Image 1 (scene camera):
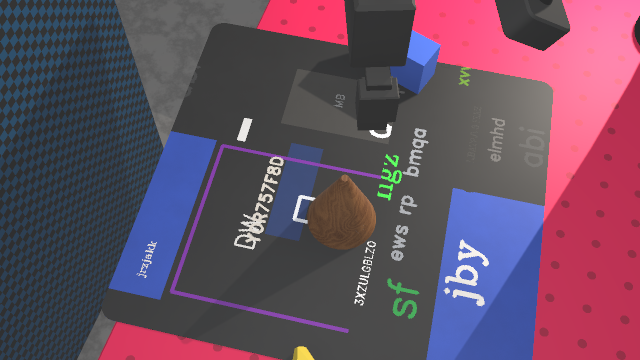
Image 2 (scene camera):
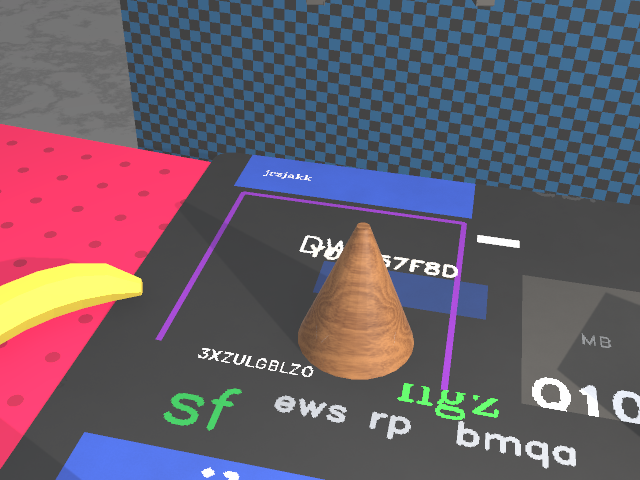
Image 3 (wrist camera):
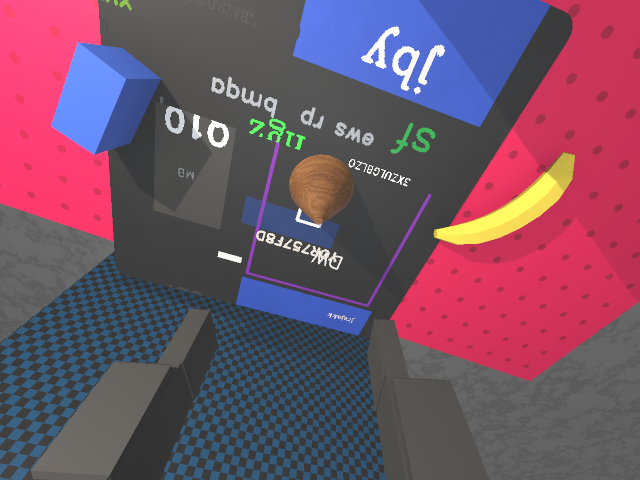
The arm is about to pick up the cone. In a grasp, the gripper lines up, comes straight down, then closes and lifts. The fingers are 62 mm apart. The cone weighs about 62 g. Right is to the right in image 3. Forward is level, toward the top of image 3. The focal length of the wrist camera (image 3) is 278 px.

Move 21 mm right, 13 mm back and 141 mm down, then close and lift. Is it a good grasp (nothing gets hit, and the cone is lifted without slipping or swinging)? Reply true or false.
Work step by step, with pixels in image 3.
Open fingertips: [301, 211] and [374, 215]
Their height above the table: 61 mm
Way in: clear.
The fingers overlap it by 18 mm from their tips.
Width at the pads: 19 mm
Once gripped, the pads press on it about 20° from head-on.
Weight: about 62 g
Center of mass: [320, 195], 0 mm horizontally from the middle of where it's gripped
The pads can hold that.
Answer: true
